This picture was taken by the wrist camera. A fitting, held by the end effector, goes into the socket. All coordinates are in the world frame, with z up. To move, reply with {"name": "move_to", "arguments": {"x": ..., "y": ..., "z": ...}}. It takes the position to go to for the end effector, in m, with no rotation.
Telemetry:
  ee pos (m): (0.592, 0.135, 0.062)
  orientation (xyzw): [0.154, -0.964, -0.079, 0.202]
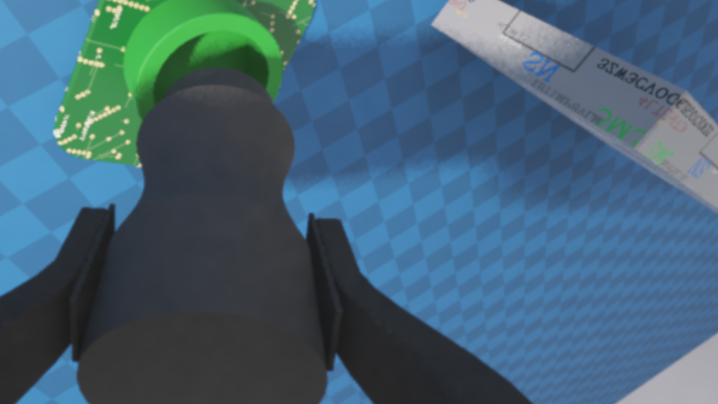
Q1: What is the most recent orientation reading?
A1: [0.154, -0.964, -0.079, 0.202]
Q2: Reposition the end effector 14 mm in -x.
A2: {"name": "move_to", "arguments": {"x": 0.578, "y": 0.135, "z": 0.062}}
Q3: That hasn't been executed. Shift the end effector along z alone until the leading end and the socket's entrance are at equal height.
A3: {"name": "move_to", "arguments": {"x": 0.592, "y": 0.135, "z": 0.056}}
